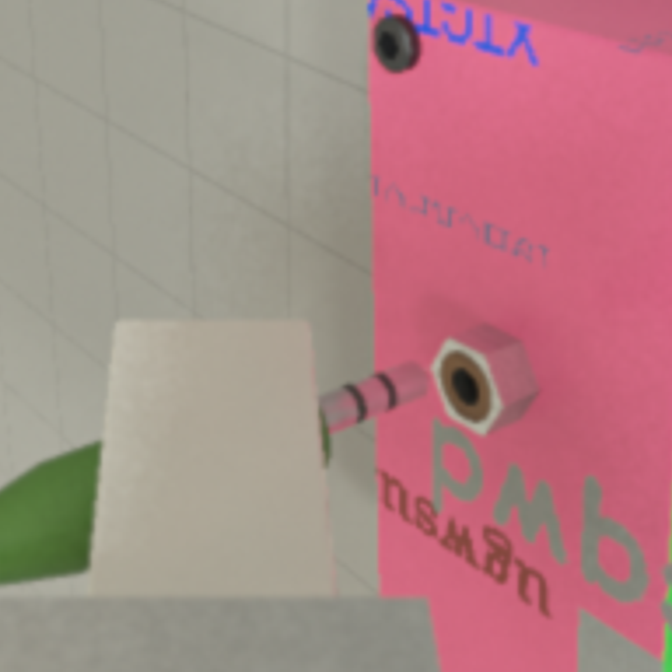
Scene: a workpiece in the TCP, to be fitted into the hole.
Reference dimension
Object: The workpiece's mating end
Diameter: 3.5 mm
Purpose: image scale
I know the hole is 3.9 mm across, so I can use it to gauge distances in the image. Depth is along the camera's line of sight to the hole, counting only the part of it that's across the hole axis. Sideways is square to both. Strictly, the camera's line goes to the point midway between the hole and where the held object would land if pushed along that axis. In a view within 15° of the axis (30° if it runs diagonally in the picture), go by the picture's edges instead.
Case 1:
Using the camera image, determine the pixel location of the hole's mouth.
(465, 386)
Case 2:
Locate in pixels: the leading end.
(419, 377)
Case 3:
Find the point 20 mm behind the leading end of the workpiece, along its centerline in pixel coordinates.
(240, 447)
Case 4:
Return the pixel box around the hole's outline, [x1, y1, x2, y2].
[451, 367, 480, 406]
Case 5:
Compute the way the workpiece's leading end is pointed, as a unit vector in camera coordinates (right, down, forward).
[0.82, -0.22, 0.52]
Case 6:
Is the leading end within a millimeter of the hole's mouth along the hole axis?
no
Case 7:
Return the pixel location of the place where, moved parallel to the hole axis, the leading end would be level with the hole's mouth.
(480, 352)
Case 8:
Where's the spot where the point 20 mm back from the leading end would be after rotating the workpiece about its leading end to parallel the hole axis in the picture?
(239, 451)
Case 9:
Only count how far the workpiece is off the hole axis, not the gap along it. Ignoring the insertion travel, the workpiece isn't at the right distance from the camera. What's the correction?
Move it farther from the camera.
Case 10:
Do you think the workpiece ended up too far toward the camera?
Yes
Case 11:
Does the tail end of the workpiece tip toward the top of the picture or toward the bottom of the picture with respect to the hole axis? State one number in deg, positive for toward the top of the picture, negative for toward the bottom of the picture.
1
